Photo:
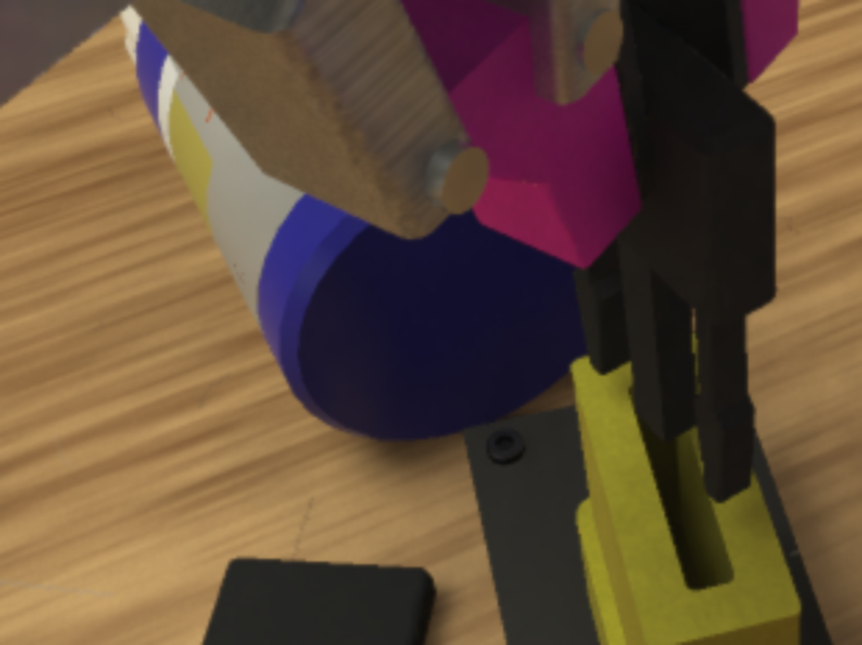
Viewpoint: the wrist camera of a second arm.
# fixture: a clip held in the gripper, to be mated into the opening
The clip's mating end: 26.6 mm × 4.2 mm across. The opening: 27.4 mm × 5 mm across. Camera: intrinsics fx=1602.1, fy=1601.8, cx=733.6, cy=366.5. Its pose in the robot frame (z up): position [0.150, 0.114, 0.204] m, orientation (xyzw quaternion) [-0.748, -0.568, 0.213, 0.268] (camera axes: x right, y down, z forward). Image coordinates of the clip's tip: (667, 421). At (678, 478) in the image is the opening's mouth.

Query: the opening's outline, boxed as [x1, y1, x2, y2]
[626, 376, 737, 593]

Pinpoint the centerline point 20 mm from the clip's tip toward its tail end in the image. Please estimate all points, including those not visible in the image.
(655, 284)

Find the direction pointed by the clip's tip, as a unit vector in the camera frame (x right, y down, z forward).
[0.02, 0.67, 0.74]

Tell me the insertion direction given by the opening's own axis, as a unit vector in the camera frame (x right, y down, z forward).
[0.01, 0.64, 0.77]

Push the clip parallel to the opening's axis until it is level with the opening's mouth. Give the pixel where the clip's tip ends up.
(669, 450)

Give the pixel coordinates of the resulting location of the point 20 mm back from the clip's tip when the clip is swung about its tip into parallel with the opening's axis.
(657, 289)

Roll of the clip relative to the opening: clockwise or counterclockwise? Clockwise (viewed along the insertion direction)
counterclockwise

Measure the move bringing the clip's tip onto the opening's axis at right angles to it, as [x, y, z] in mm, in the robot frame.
[3.8, 0.0, 0.0]

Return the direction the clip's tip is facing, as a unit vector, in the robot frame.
[0.04, 0.00, -1.00]

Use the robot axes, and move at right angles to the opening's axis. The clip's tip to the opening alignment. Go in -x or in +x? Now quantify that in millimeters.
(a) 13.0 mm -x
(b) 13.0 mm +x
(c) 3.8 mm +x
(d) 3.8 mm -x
c

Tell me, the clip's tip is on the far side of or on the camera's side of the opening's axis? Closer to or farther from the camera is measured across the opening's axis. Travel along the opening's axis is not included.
far side

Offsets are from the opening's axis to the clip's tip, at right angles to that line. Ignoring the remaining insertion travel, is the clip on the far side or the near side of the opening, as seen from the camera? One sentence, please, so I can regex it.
It is on the far side.

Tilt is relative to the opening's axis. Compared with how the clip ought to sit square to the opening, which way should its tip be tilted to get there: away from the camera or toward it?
Away from the camera

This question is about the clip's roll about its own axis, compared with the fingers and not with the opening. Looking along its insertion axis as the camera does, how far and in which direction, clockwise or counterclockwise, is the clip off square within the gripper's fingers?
It's 21° clockwise off square in the fingers.

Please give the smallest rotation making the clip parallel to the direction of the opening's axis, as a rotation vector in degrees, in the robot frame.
[0, 2, 0]

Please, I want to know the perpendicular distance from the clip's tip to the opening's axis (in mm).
3.8

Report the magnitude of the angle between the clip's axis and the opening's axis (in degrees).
2
